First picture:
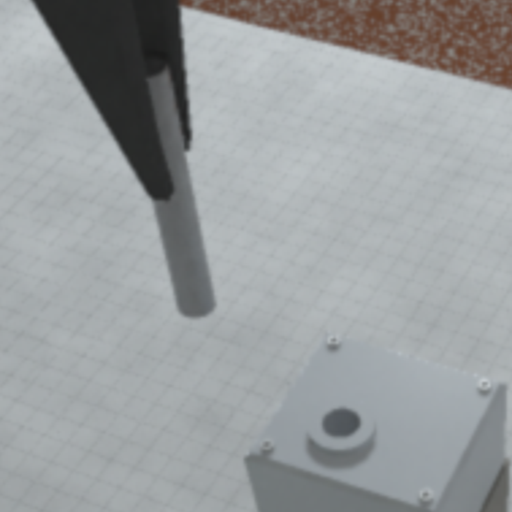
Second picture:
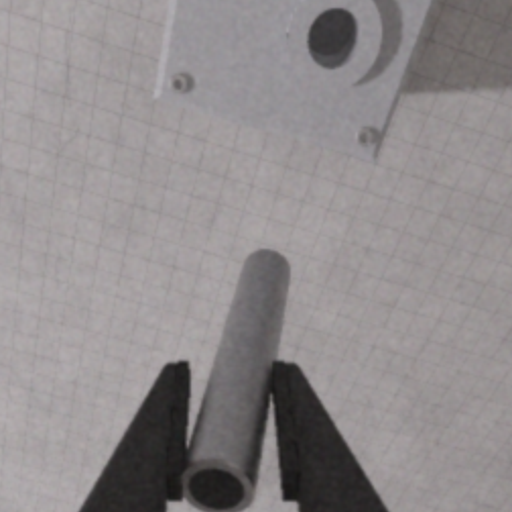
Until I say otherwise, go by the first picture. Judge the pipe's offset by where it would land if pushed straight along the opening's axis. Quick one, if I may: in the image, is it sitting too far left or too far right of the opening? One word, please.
left
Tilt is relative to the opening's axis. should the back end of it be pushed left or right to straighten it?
left
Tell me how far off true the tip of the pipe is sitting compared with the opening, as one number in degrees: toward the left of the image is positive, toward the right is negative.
2°
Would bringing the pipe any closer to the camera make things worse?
No
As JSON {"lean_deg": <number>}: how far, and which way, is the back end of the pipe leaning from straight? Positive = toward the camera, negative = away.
{"lean_deg": -5}
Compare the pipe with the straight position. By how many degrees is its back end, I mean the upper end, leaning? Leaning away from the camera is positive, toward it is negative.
+5°
